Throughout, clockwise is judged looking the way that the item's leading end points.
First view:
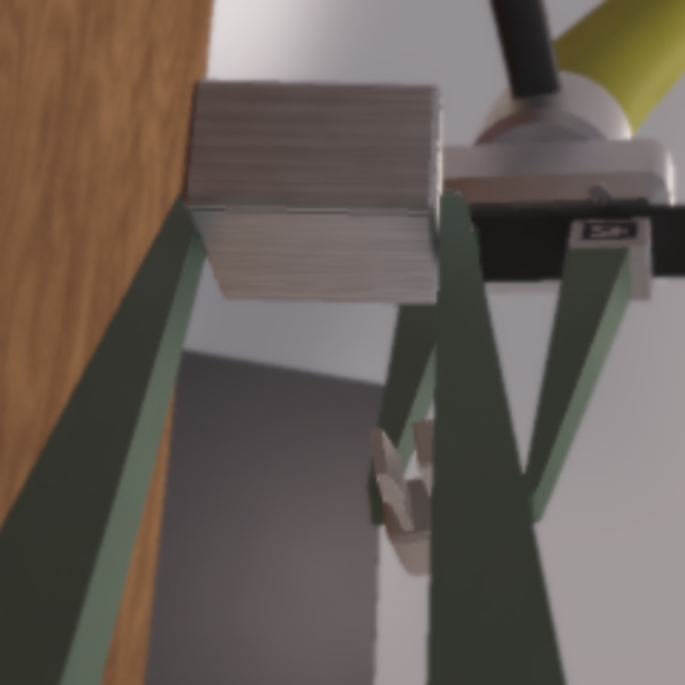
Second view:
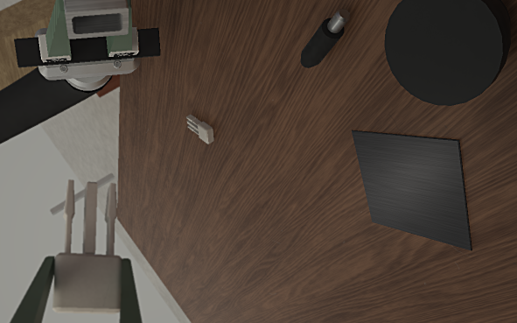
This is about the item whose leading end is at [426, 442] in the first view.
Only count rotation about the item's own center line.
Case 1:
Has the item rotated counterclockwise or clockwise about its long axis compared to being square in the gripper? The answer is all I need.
clockwise
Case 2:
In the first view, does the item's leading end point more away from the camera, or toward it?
toward
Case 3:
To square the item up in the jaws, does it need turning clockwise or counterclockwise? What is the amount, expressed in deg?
11° counterclockwise
